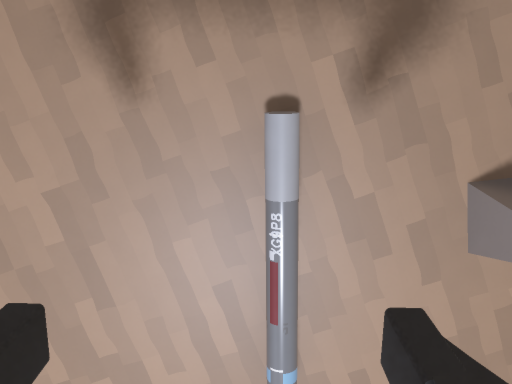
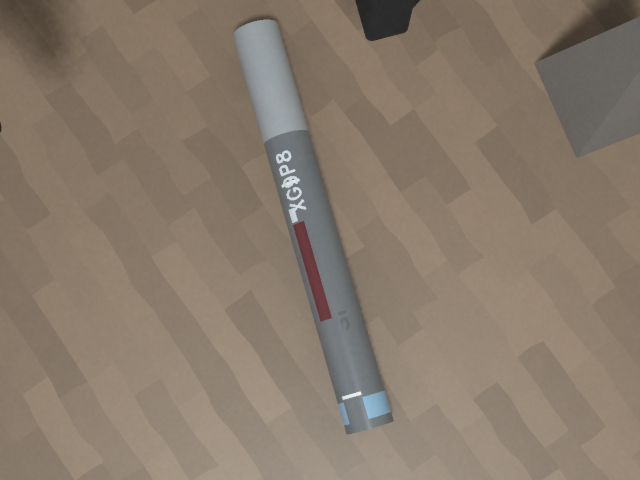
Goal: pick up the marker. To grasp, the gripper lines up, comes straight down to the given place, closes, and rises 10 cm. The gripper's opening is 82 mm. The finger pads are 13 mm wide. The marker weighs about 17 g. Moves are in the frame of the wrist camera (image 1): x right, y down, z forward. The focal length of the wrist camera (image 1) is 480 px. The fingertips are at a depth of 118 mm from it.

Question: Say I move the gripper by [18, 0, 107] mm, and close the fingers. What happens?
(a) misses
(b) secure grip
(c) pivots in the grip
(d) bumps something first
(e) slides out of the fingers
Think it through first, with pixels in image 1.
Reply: Open fingertips: [186, 265] and [361, 267]
Their height above the table: 19 mm
Way in: clear.
Between the pads: nothing. They close 3 mm short of it.
Answer: a

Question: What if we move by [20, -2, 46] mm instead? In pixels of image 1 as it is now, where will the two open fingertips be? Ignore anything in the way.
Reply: [165, 286] and [405, 289]

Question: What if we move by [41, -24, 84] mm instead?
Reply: [232, 217] and [426, 219]

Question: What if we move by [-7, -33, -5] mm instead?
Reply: [7, 196] and [356, 200]

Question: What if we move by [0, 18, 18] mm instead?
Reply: [75, 376] and [365, 380]

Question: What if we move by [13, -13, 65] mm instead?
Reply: [157, 248] and [372, 250]

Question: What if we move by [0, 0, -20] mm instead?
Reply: [6, 360] and [407, 365]
